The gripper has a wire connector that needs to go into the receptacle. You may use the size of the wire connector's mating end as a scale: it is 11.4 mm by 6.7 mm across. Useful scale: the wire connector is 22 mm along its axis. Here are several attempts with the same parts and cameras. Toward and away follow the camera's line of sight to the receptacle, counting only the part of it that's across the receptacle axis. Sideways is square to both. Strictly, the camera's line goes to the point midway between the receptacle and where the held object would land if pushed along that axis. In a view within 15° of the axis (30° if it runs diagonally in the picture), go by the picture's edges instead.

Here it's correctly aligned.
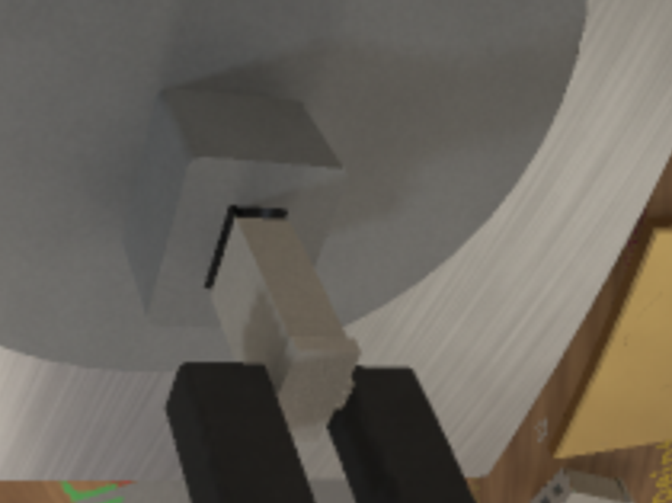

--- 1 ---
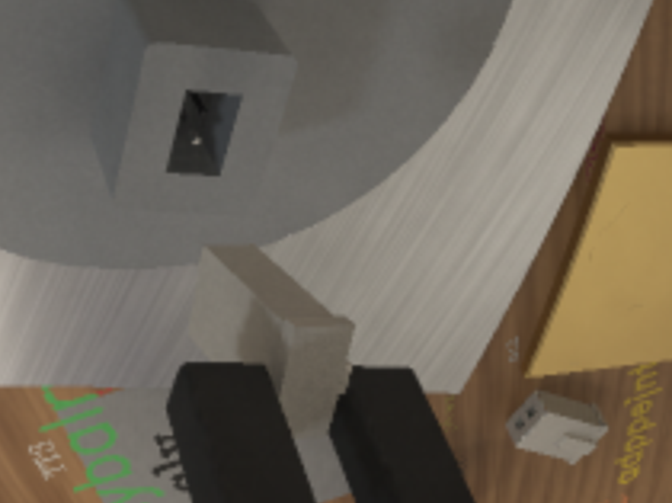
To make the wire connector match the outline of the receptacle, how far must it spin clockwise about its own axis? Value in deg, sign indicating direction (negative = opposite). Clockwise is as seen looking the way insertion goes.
0
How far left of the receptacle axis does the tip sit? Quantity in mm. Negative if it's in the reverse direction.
5.7
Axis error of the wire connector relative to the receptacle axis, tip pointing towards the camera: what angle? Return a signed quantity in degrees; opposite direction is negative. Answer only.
-10
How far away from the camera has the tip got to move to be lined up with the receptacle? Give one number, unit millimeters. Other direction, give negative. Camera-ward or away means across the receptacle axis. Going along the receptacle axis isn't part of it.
-8.2
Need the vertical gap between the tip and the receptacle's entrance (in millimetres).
17.4 mm
